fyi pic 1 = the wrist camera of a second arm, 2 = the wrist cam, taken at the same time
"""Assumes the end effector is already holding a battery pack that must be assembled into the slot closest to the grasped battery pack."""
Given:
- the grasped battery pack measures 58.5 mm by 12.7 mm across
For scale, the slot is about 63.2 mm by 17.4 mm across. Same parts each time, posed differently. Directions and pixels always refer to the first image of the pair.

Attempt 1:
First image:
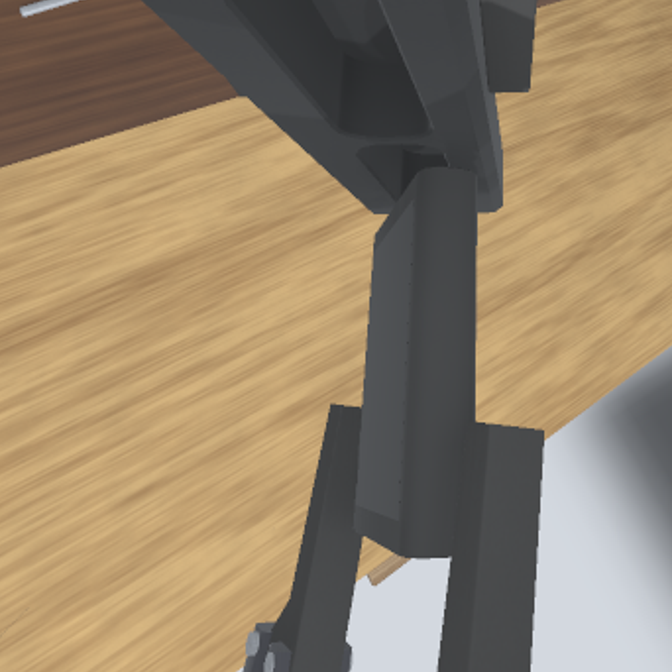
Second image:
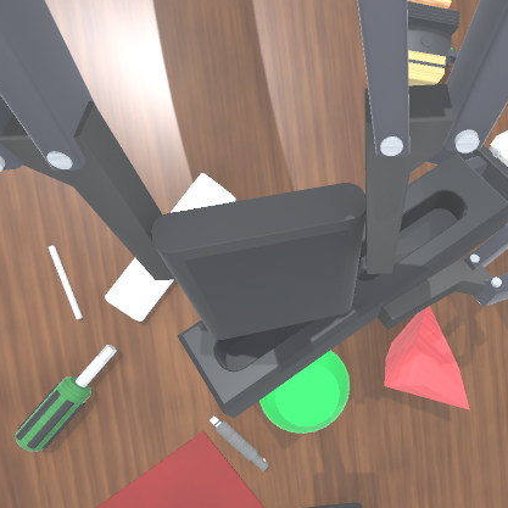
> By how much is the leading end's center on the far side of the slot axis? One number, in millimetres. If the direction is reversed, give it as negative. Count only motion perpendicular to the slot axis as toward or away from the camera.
0

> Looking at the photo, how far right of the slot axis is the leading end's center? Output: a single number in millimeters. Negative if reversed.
1

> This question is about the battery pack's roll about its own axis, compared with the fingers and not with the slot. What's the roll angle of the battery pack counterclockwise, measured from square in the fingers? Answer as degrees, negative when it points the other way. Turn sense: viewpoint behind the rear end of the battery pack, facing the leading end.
14
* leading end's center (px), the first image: (419,209)
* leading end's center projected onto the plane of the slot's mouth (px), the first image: (420,181)

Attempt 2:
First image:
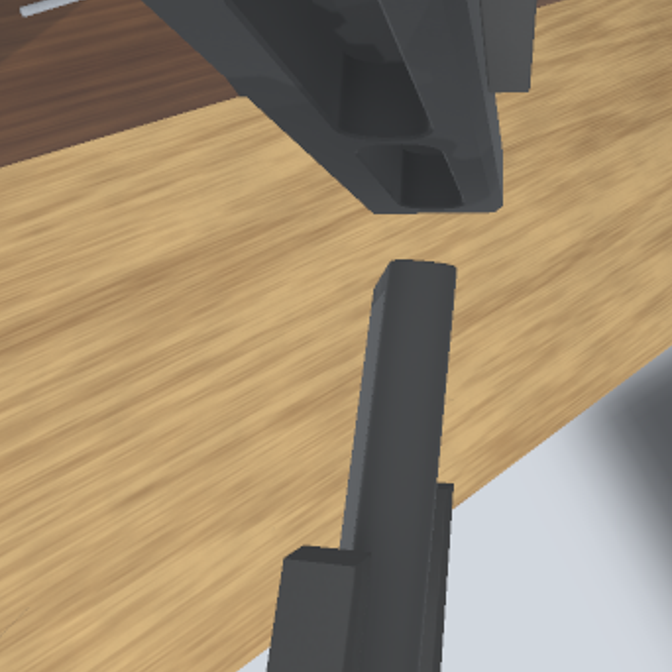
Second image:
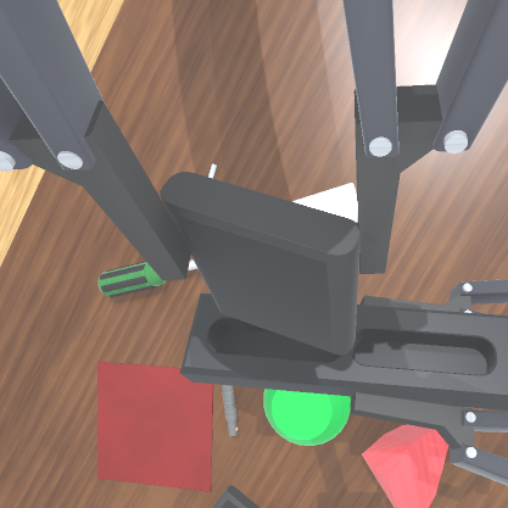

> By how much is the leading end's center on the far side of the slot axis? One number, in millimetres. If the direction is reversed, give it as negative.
-9

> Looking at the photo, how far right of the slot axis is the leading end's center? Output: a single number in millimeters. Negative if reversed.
-1

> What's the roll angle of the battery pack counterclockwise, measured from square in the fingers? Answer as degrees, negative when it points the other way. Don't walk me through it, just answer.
-21
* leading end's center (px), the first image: (409,279)
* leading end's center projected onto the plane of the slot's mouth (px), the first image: (413,173)

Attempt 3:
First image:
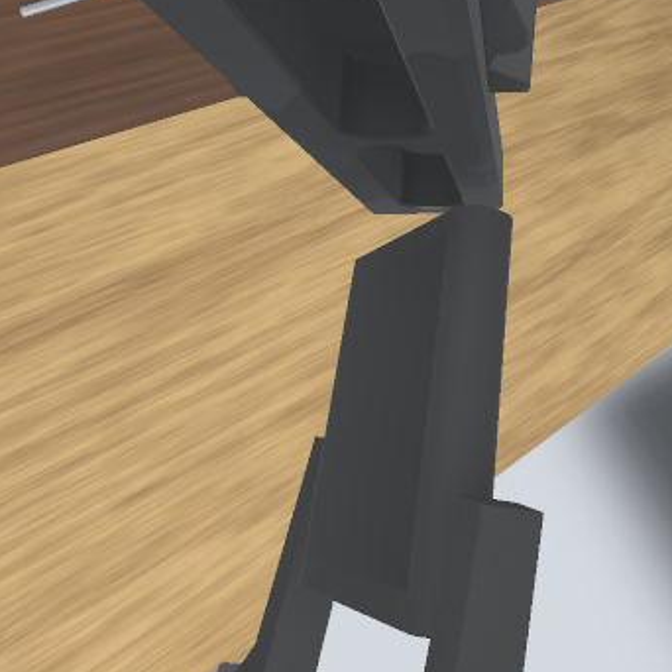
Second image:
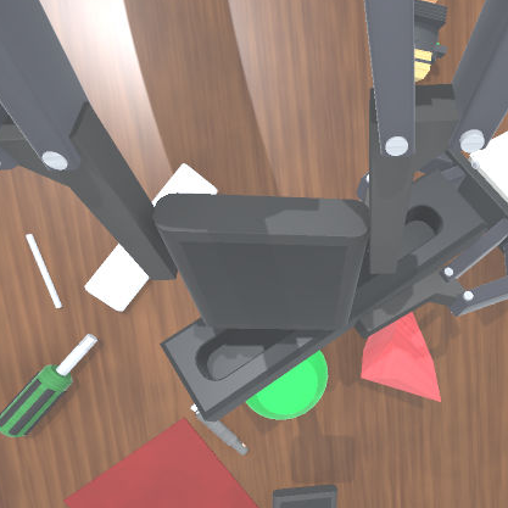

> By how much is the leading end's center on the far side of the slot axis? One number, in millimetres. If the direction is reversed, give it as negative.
-8

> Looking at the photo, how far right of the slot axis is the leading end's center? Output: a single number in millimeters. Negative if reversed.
2

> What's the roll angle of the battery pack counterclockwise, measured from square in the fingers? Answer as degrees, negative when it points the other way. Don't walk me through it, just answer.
1
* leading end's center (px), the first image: (425,242)
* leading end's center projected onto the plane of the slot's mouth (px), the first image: (427,174)
